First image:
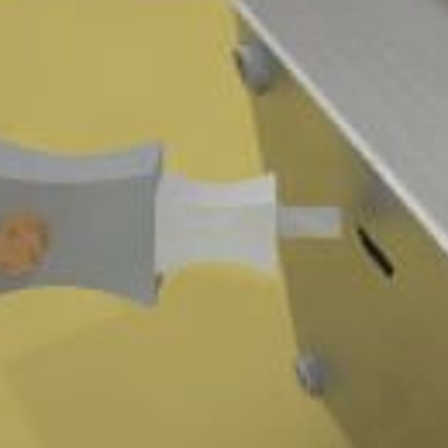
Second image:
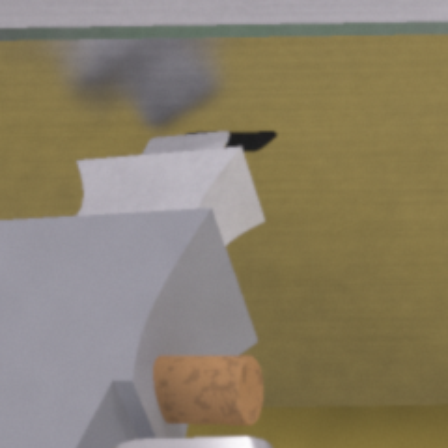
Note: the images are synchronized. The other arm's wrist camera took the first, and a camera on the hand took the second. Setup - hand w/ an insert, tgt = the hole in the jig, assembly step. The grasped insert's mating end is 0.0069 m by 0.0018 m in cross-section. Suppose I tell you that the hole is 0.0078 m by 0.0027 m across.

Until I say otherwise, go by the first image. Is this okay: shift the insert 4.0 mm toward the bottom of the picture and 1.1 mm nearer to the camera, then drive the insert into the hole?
No. Tilt the insert's back end 24° toward the bottom of the picture and 12° nearer to the camera, pivoting on its leading end. Twist it 26° clockwise, as seen from its back end. Then make that move, and slide it straight in.

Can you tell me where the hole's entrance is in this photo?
[375, 253]

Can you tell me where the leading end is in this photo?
[339, 223]

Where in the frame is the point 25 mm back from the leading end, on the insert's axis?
[72, 218]

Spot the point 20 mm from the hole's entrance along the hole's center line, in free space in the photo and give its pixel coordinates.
[184, 334]

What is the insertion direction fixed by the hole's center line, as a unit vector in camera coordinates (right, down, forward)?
[0.85, -0.39, 0.35]

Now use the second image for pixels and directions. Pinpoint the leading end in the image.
[192, 143]

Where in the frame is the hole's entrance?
[228, 142]

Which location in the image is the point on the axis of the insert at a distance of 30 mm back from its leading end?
[64, 404]

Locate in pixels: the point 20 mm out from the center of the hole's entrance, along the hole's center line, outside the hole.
[261, 345]

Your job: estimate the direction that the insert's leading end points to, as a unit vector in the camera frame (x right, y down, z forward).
[0.40, -0.68, 0.61]

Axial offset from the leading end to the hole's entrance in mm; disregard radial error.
1.8 mm

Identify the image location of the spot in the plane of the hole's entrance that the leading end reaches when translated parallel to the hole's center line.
[190, 126]

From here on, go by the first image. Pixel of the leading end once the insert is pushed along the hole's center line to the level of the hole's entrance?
[356, 216]

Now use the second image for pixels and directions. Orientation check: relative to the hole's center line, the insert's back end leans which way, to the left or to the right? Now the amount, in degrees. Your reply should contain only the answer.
Left, 21°

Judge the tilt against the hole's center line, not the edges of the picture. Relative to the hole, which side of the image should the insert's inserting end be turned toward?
Left
